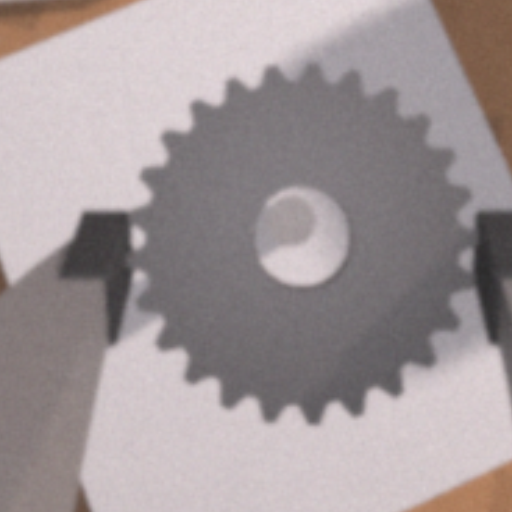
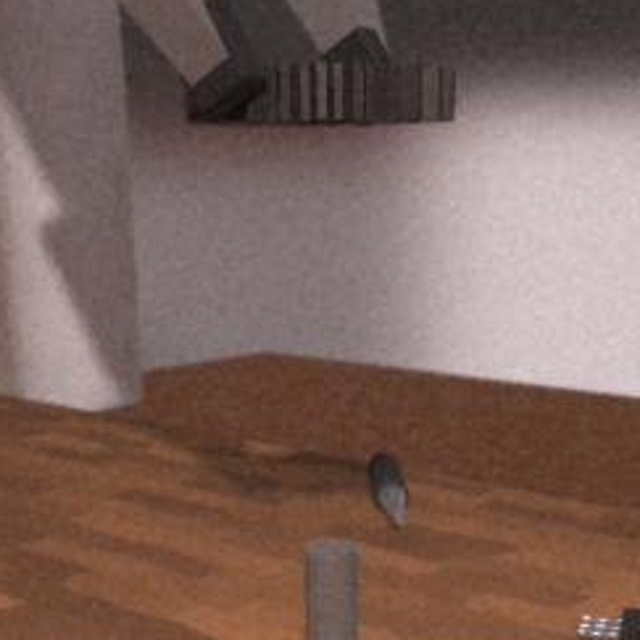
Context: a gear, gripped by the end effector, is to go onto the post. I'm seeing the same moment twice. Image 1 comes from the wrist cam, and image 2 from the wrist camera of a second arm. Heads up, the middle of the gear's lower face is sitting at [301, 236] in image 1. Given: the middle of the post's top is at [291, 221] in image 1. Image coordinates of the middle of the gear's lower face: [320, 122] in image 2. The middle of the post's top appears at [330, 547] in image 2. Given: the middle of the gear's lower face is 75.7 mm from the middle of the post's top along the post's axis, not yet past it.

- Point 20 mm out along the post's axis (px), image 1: [291, 223]
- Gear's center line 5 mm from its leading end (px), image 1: [302, 237]
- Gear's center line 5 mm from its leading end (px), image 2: [320, 92]
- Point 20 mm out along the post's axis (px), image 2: [329, 441]
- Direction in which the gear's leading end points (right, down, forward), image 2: [0.01, 0.97, 0.25]
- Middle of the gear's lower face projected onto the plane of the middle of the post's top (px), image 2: [325, 548]
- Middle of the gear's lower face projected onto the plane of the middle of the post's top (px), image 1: [296, 223]

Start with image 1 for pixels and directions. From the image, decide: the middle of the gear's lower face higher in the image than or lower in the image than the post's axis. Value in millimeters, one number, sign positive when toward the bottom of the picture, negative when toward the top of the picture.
0.5

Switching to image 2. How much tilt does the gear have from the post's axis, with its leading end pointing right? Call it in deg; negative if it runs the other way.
0
